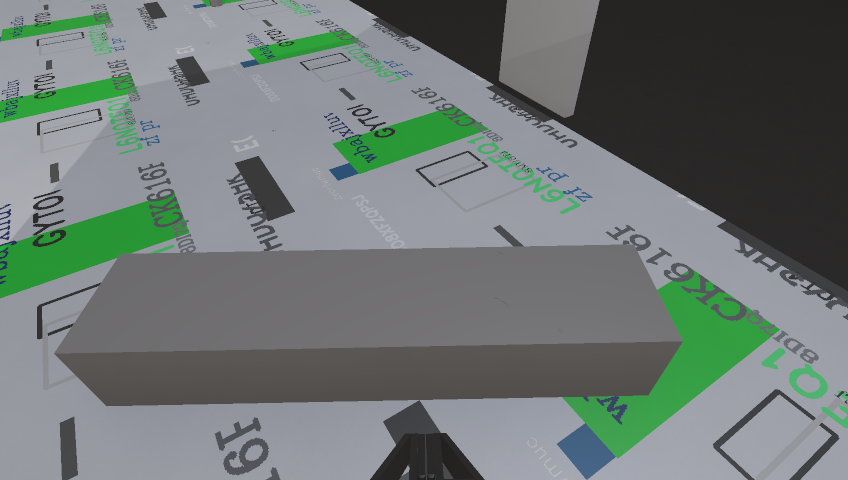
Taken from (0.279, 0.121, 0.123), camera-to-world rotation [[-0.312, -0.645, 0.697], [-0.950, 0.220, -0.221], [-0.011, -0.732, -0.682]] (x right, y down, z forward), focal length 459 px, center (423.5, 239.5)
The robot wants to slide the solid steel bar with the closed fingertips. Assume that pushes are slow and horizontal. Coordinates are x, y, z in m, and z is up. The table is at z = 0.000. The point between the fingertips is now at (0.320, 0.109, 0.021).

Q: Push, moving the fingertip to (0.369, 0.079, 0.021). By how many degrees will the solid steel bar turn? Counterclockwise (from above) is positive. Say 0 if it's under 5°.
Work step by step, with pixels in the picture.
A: The push goes from (425, 445) to (467, 263).
In the picture, it goes mostly up.
The center of mass is at (377, 322). Projected to the push's height, it's at (375, 307).
The push's line passes right of the center of mass.
Pushing up, right of the center of mass, turns it counterclockwise.
Answer: 25
